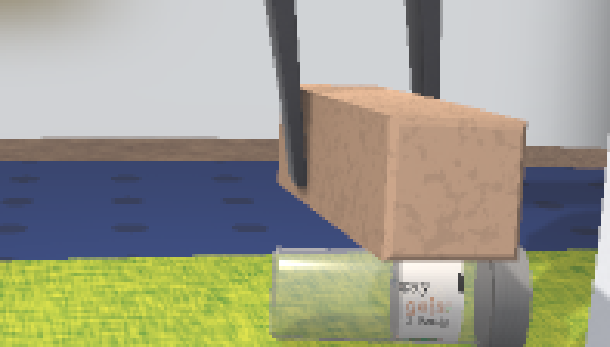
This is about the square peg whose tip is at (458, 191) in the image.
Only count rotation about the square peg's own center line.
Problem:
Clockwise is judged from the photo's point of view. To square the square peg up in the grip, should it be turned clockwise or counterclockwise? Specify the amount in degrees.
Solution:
6° counterclockwise
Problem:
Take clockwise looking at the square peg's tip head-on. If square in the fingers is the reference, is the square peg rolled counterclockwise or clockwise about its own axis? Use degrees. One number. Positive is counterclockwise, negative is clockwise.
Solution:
-6
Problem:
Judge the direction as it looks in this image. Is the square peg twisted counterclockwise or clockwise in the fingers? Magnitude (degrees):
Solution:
6° clockwise
